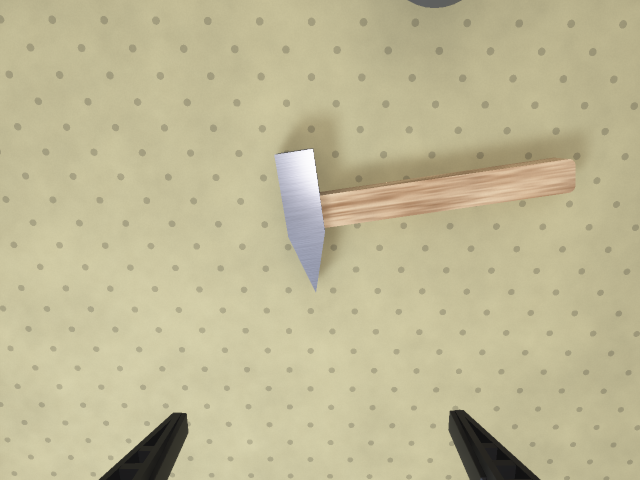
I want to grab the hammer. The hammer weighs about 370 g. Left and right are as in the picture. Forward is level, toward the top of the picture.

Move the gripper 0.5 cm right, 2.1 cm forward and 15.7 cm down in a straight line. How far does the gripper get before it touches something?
All the way
